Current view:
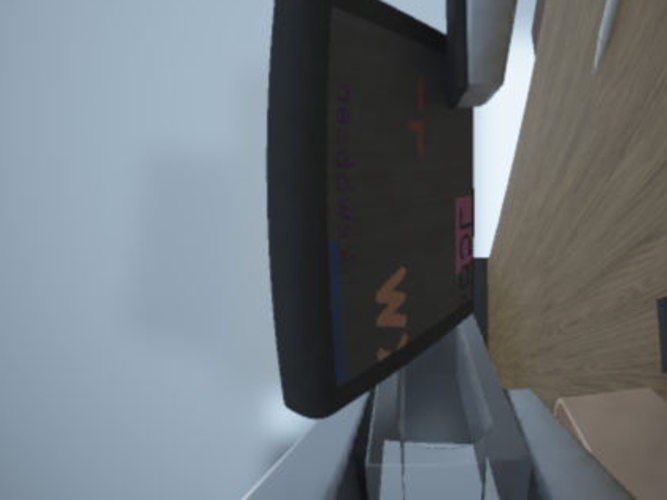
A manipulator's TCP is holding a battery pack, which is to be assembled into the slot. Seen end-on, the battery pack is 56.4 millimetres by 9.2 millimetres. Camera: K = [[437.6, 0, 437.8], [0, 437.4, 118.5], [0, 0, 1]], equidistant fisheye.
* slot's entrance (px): (436, 362)
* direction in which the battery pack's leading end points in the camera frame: [0.00, 1.00, -0.08]
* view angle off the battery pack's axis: 64°
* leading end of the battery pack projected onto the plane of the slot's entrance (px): (400, 387)
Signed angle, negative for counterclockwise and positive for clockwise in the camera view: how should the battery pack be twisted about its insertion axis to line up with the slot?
-31°
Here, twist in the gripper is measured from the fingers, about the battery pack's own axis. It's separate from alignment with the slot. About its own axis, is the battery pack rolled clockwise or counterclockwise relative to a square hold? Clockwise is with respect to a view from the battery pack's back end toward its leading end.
clockwise
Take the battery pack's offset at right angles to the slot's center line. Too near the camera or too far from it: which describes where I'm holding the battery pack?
Too near the camera.
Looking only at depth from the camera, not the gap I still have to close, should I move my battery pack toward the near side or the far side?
Toward the far side.
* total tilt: 0°
